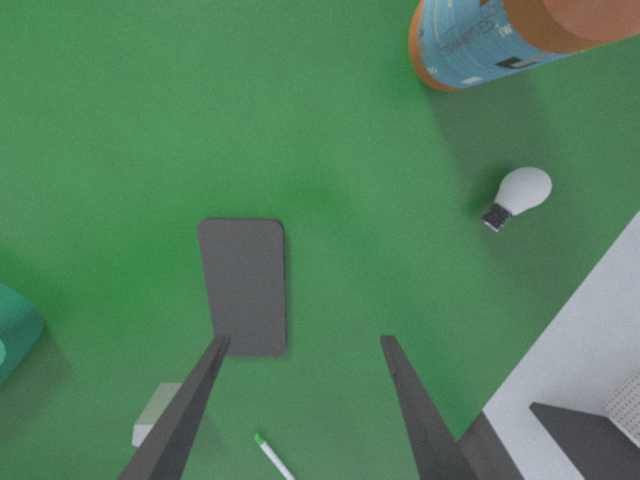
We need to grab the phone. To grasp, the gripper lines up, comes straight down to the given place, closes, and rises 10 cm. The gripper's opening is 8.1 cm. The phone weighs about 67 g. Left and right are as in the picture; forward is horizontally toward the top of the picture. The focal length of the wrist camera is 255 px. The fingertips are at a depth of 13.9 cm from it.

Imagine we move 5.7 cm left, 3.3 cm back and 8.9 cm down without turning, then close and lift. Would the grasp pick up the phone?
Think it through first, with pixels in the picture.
Open fingertips: (202, 294) and (292, 294)
Their height above the table: 0.4 cm
Way in: clear.
The fingers overlap it by 0.4 cm from their tips.
Width at the pads: 6.8 cm
Once gripped, the pads press on it head-on.
Weight: about 67 g
Center of mass: (247, 293), 0.0 cm horizontally from the middle of where it's gripped
The pads can hold that.
Answer: Yes.

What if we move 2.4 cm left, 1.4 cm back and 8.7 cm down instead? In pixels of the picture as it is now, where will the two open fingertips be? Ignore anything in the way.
(236, 277) and (328, 278)

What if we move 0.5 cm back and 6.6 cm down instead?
(257, 281) and (359, 281)

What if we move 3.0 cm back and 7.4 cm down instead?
(261, 301) and (356, 301)
